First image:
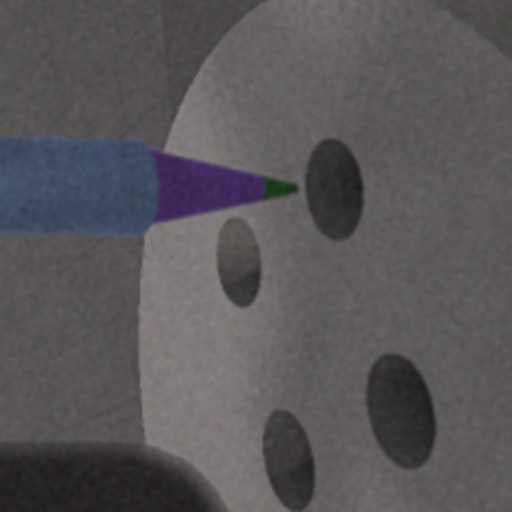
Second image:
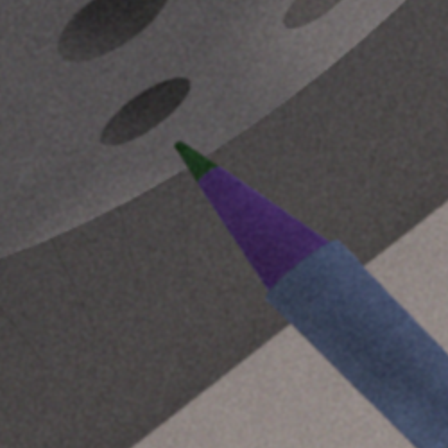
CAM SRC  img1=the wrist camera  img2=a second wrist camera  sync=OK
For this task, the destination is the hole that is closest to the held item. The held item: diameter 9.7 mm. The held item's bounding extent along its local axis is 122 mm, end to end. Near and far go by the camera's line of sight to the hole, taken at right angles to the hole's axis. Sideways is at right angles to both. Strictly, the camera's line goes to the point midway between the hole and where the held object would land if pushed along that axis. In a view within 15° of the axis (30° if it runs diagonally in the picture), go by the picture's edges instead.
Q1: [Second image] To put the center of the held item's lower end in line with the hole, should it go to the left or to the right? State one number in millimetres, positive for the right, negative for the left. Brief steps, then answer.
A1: Leading end at (177, 143), hole at (146, 111)
Gap along the axis ≈ 4.1 mm
Pushed straight in, it lands at (146, 112)
Its miss has a component of 0.6 px to the left
Scale that way ≈ 10.21 px/mm
Offset = 0.6 / 10.21 = 0.1 mm
So: 0.1
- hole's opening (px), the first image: (333, 189)
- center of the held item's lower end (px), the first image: (296, 188)
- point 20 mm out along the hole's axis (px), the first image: (147, 187)
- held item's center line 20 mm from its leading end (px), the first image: (109, 186)
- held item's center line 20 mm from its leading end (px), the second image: (323, 290)
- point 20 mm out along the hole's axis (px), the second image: (295, 261)
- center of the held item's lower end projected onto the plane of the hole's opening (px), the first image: (333, 189)
